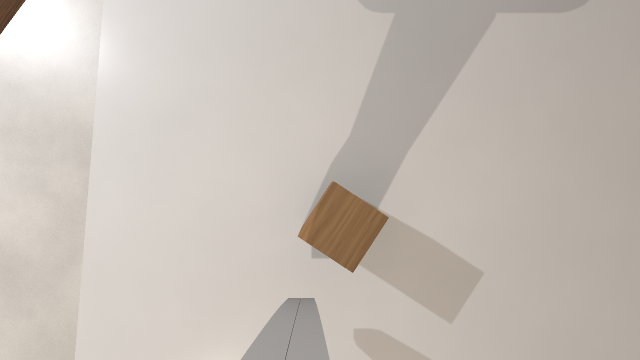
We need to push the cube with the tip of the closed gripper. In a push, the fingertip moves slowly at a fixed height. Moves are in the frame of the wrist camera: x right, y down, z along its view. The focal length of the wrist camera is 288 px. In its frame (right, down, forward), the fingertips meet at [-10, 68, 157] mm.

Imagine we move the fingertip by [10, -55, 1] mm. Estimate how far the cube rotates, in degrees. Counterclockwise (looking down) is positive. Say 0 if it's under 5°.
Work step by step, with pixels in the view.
The push goes from [301, 304] to [319, 203].
In the view, it goes mostly up.
The center of mass is at [340, 222].
The push's line passes left of the center of mass.
Pushing up, left of the center of mass, turns it clockwise.
Answer: -49
